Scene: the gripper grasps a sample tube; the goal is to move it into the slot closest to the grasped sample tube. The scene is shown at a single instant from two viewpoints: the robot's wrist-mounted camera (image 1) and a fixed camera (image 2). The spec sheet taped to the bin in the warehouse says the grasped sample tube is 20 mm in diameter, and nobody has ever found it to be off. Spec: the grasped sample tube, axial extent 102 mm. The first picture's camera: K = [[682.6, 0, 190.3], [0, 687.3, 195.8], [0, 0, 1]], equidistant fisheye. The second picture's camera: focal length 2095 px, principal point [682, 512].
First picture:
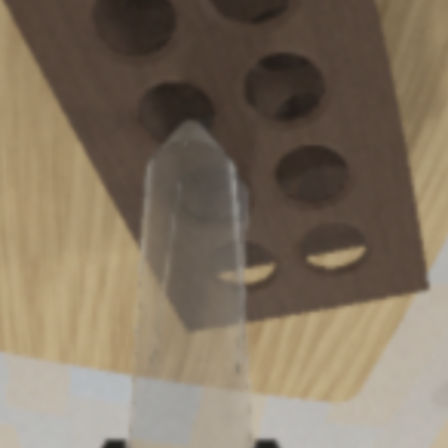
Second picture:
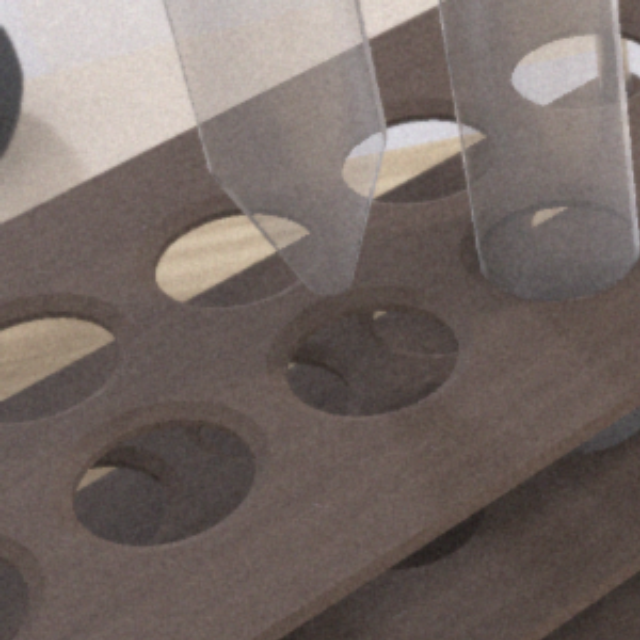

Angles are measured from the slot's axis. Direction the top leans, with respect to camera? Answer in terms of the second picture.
Away from the camera.

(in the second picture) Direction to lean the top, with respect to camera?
Toward the camera.

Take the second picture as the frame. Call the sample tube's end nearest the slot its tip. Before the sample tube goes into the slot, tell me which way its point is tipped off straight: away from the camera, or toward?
Toward

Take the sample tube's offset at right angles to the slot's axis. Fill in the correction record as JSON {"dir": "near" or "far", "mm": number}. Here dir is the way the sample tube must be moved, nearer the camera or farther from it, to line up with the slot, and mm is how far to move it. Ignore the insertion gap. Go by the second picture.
{"dir": "near", "mm": 4}

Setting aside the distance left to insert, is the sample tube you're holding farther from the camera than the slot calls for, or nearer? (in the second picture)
Farther

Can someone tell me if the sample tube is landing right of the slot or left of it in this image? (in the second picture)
It's landing left of it.
